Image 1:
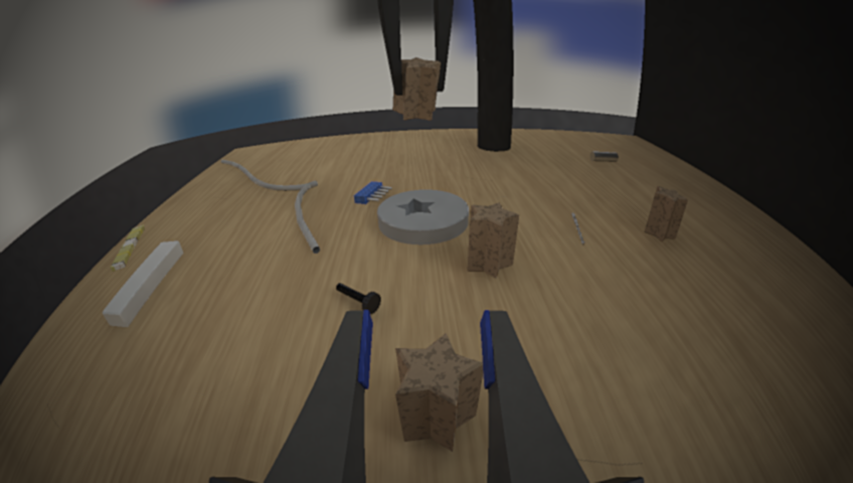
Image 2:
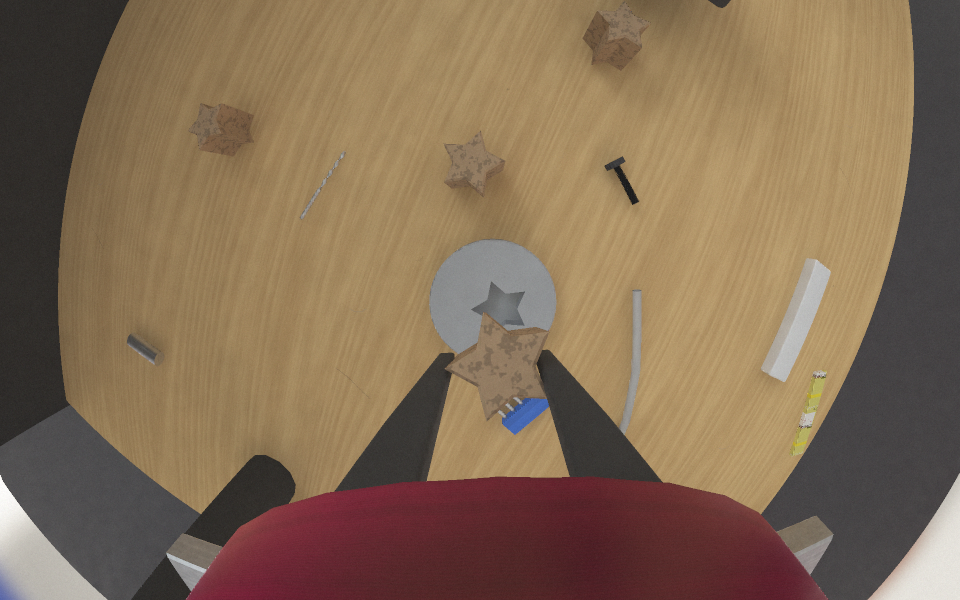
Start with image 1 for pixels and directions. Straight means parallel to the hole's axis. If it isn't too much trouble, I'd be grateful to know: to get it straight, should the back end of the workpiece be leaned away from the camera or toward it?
Away

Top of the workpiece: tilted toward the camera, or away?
Toward

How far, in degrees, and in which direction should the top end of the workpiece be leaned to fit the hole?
6° to the left

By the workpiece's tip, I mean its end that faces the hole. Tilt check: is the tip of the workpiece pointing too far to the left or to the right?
left

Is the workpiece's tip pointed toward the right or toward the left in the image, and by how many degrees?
Toward the left, 6°

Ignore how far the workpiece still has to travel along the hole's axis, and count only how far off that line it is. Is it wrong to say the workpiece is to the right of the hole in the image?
No

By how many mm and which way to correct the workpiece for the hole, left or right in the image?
2.1 mm left
